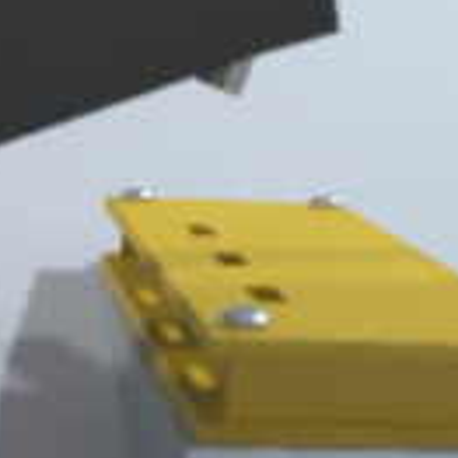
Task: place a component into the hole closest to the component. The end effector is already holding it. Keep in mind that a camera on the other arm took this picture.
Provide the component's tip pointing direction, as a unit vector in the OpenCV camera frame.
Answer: [-0.34, 0.90, 0.27]

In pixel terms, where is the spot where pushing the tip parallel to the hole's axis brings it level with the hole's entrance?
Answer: x=201, y=258

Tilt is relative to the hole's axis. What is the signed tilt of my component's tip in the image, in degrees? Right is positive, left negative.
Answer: -15.9°

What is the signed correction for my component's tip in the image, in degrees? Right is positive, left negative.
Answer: 15.9°

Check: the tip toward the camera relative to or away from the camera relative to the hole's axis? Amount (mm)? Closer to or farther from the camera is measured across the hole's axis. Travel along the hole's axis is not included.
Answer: Hard to tell from this view: probably between 3 mm toward and 9 mm away. I'd look again from closer, or from another side.

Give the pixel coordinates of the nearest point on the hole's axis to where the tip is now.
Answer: x=247, y=91

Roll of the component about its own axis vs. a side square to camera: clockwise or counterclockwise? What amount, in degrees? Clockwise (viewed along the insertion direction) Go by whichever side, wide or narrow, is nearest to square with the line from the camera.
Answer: Unclear from this view: probably between 16.0° counterclockwise and 47.0° counterclockwise. A closer look or another angle would help.

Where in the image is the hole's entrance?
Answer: x=230, y=259

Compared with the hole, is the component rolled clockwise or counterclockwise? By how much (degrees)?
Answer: Hard to tell from this view: probably between 4.0° clockwise and 27.0° counterclockwise. A closer look or another angle would help.

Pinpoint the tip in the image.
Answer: x=216, y=89
